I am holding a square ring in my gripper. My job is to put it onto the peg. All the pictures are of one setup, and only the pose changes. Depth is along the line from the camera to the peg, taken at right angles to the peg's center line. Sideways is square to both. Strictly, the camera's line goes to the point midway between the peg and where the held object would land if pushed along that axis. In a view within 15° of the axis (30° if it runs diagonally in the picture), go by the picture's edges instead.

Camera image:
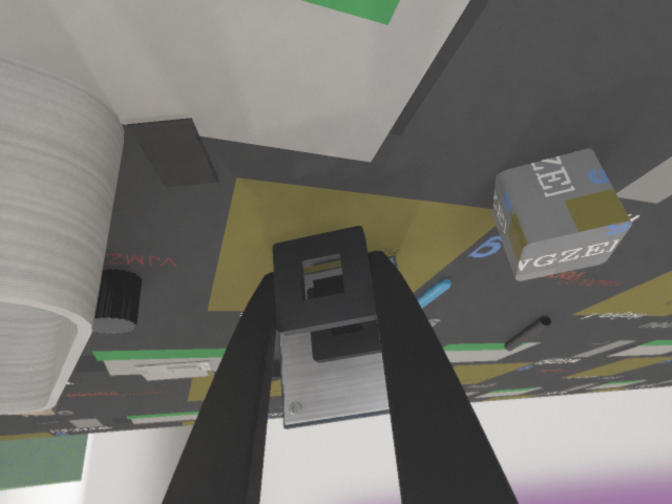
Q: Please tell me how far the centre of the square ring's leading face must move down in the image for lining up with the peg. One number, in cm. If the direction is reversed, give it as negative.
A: 0.00
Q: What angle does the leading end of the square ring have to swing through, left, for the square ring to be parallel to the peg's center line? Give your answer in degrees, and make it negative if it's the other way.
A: 0.0
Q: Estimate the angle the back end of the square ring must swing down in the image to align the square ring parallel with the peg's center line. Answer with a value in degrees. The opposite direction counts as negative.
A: 0.0
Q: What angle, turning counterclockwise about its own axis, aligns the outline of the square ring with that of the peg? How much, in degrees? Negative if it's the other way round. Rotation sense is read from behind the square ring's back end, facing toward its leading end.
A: 0.0
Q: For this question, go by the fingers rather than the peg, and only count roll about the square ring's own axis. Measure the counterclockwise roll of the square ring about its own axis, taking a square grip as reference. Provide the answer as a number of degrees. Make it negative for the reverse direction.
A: 0.0
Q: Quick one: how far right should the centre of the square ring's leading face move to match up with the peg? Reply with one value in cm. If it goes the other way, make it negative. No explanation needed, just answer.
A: 0.00
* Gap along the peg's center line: 1.06 cm

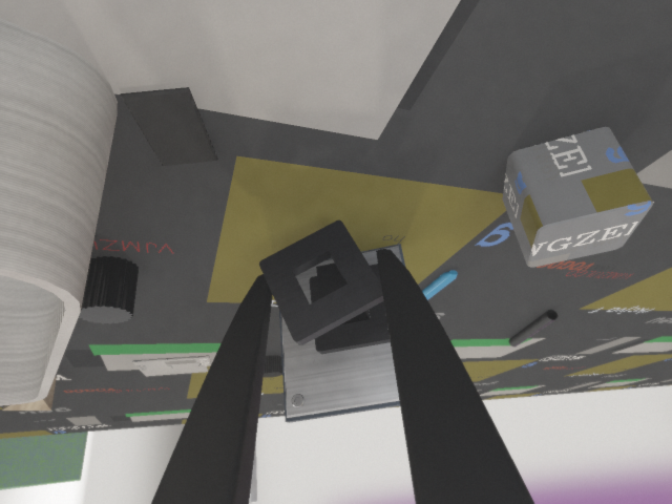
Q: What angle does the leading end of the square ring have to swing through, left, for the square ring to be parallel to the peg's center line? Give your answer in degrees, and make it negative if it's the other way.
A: -2.4
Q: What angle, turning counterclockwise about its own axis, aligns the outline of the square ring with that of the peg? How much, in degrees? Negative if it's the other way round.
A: -19.9
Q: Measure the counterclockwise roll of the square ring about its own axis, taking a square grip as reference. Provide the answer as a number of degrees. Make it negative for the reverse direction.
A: 19.9
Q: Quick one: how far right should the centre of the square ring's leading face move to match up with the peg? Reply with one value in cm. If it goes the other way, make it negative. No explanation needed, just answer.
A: 0.47
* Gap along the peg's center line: 0.30 cm

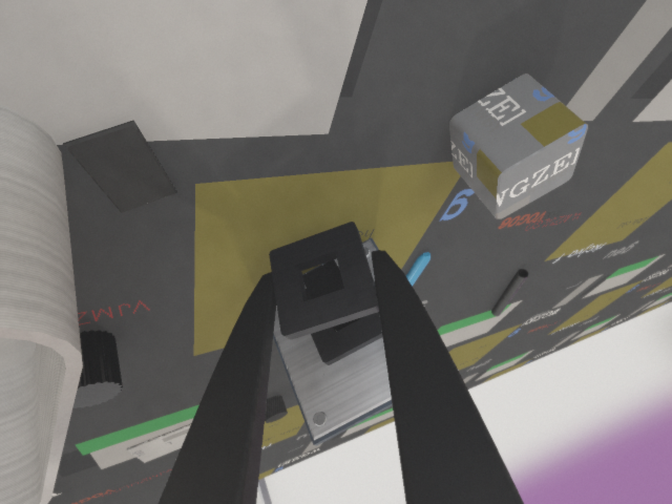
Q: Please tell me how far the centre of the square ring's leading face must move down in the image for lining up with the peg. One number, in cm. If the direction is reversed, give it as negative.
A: -0.04
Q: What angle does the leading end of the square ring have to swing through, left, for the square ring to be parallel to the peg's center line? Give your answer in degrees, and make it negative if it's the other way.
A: 2.8
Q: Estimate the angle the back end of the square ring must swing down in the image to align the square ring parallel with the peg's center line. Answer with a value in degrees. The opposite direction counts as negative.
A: 0.6
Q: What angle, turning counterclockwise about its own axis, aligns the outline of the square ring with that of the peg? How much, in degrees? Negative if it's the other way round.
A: 11.6
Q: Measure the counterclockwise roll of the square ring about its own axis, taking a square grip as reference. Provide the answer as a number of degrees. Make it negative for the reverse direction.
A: 6.1
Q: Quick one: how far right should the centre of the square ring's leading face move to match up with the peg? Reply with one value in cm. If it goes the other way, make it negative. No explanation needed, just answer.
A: -0.03
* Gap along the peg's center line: 0.12 cm

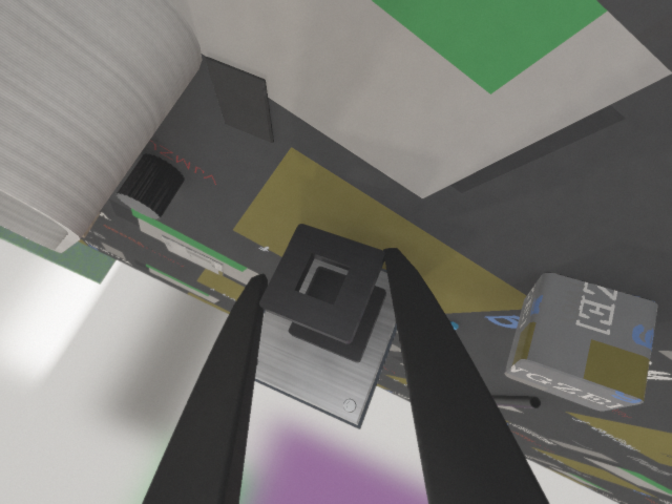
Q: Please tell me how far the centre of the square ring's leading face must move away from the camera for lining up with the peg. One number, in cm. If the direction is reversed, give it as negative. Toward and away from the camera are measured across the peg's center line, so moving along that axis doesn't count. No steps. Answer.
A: 0.02
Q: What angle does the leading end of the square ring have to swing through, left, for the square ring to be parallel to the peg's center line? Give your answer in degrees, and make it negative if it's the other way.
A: 0.3
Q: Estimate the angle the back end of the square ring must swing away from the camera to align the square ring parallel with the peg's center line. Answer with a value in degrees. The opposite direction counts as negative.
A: 0.1
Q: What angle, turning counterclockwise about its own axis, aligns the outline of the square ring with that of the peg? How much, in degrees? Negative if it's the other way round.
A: 0.0
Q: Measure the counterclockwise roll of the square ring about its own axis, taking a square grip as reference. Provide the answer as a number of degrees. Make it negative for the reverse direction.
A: -30.7
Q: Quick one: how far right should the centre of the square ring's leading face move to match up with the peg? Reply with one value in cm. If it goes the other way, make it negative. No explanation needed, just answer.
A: 0.02
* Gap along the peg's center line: 0.85 cm

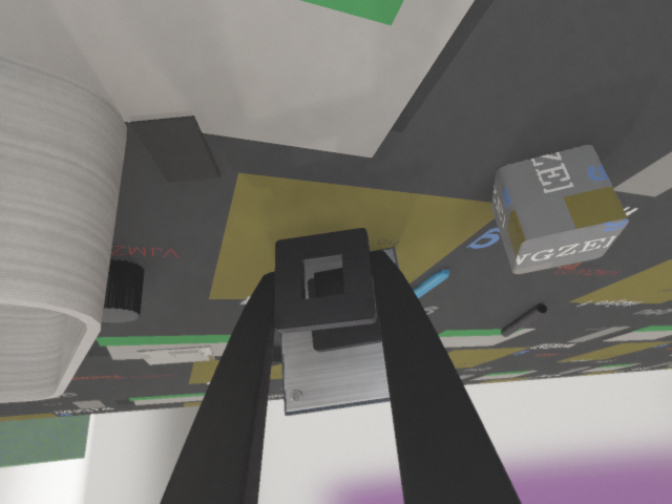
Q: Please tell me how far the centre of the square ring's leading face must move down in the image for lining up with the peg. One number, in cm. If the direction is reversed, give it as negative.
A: -0.29
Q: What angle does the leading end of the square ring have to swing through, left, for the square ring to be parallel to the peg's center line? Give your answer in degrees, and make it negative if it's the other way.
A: -1.1
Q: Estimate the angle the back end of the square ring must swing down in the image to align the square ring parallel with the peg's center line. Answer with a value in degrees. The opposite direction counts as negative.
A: 2.4
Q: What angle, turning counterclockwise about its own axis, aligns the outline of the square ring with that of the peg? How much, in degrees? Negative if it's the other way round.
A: 2.8
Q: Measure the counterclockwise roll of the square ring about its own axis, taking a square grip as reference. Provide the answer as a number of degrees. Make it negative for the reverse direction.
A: -3.5
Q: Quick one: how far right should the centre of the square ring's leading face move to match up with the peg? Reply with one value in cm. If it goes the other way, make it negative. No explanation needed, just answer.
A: -0.02
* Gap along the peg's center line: 1.18 cm

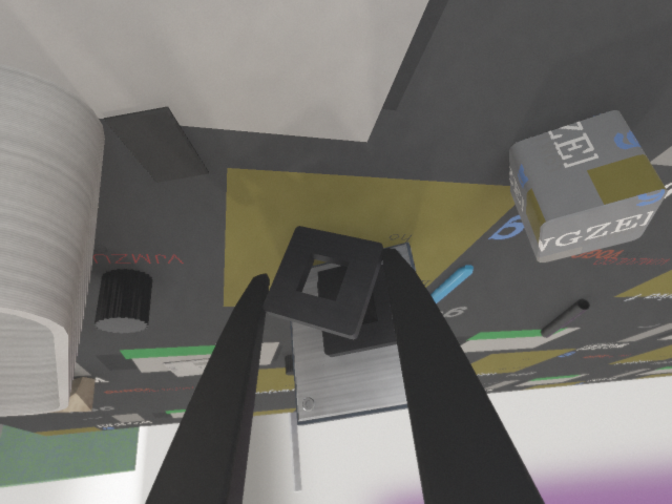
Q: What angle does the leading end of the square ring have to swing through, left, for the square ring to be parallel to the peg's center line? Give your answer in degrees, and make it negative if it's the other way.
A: -5.5
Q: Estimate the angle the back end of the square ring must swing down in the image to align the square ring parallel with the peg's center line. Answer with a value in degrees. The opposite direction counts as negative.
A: 1.3
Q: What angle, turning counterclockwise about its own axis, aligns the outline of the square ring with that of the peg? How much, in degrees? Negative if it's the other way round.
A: 26.2
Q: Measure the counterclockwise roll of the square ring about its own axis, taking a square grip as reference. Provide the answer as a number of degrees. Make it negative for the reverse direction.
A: -26.2
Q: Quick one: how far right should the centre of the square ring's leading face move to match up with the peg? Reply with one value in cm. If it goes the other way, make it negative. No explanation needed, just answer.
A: 0.28
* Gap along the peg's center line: 0.30 cm

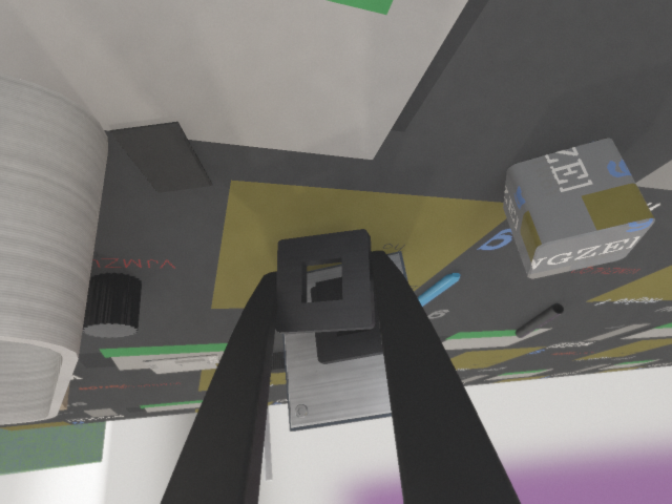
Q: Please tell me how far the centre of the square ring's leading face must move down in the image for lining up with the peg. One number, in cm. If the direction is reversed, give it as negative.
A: 0.30
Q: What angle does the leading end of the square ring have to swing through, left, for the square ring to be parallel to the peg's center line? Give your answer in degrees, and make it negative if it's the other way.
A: 3.5
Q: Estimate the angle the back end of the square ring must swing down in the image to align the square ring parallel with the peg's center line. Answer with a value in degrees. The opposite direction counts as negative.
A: -5.9
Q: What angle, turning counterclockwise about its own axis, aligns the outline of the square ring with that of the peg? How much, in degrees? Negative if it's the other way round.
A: 7.8
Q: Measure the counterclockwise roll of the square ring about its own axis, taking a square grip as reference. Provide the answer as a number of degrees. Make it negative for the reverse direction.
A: -7.4
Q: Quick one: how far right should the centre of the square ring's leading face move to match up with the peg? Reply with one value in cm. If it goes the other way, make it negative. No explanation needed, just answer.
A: 0.19
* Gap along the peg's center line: 0.48 cm

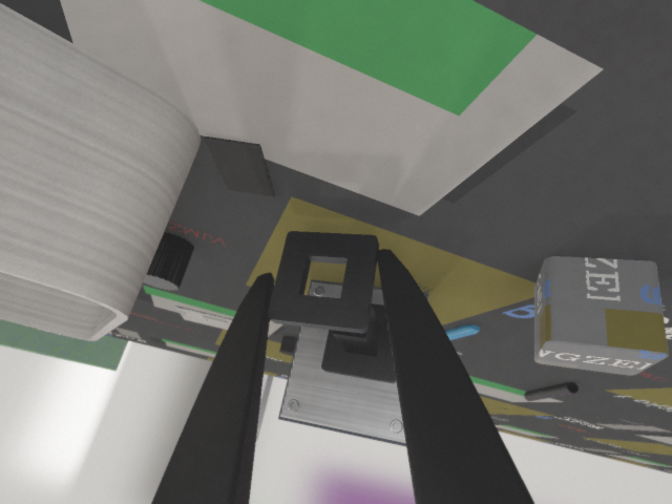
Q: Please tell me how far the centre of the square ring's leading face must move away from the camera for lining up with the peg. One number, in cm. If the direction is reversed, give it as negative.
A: -0.79
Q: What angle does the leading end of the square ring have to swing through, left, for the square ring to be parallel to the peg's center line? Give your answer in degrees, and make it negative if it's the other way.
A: 0.0
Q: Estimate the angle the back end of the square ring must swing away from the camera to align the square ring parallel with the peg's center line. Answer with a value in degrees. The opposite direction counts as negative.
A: 0.0
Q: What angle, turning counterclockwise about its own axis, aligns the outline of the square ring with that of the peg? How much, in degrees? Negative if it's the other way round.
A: -1.6
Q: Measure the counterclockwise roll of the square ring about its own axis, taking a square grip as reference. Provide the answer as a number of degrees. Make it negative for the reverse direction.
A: -16.8
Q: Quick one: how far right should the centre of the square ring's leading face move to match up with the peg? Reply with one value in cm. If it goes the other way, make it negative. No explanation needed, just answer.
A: 0.08
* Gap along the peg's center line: 2.32 cm
